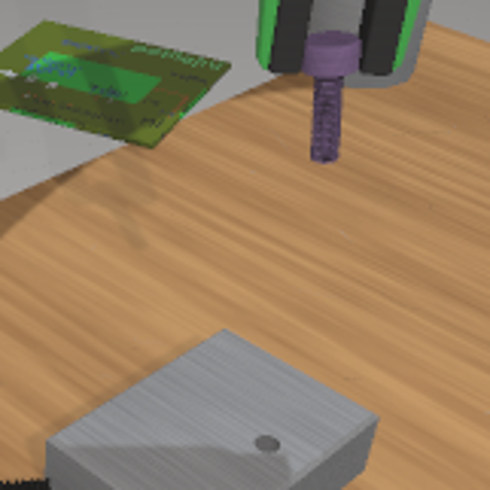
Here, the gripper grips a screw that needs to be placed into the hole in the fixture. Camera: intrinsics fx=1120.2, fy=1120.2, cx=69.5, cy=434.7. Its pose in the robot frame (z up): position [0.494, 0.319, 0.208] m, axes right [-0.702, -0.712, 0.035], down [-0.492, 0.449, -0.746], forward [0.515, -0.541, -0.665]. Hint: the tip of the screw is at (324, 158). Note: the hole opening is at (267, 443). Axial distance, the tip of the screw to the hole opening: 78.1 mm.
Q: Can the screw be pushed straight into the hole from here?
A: Not yet. Swing the screw's top 8.1 degrees right and 3.6 degrees closer to the camera, pivoting on its bottom. Shift the screw 1 mm closer to the camera. Then push it straight in.

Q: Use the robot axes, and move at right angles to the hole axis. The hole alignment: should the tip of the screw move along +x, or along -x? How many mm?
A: -x, 1 mm

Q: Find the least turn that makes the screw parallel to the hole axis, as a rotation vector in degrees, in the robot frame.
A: [1, -9, 0]

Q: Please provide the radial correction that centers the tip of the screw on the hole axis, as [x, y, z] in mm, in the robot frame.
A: [-0.9, 1.0, 0.0]

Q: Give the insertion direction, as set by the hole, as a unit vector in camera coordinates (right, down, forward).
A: [-0.04, 0.75, 0.67]

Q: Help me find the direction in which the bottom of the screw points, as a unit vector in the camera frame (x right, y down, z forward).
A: [0.08, 0.80, 0.59]

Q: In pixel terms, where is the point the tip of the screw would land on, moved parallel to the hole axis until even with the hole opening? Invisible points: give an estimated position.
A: (266, 440)

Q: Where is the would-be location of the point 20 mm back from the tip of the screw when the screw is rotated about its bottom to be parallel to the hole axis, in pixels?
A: (343, 64)
